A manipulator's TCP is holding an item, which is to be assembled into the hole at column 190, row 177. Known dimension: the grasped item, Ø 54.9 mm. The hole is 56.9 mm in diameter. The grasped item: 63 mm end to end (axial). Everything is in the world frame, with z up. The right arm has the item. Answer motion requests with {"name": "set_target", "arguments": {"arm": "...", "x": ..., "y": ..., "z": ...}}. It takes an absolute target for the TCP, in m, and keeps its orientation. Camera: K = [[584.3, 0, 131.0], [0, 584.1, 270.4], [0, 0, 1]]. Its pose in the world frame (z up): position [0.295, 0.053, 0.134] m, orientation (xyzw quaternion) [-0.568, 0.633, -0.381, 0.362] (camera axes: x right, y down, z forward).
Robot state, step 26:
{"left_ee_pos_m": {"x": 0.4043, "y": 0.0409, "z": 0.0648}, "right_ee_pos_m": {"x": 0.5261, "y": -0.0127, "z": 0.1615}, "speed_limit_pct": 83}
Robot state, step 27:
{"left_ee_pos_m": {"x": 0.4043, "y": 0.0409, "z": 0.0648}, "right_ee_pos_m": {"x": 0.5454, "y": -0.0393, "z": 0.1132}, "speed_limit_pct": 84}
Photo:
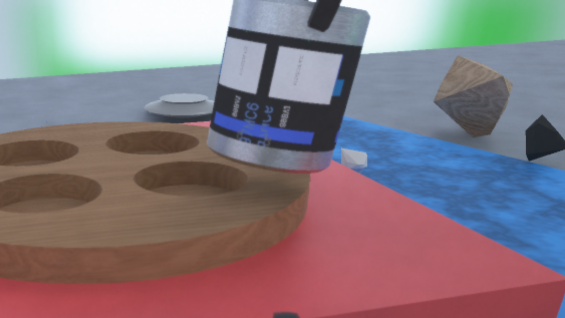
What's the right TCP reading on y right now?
-0.0393 m
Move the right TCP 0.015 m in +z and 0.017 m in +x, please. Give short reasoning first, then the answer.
Now at {"x": 0.5454, "y": -0.0393, "z": 0.1132}
Move by {"x": 0.0170, "y": 0.0000, "z": 0.0150}
x: 0.5454 + 0.0170 = 0.5624
y: -0.0393 + 0.0000 = -0.0393
z: 0.1132 + 0.0150 = 0.1282
Answer: {"name": "set_target", "arguments": {"arm": "right", "x": 0.5624, "y": -0.0393, "z": 0.1282}}
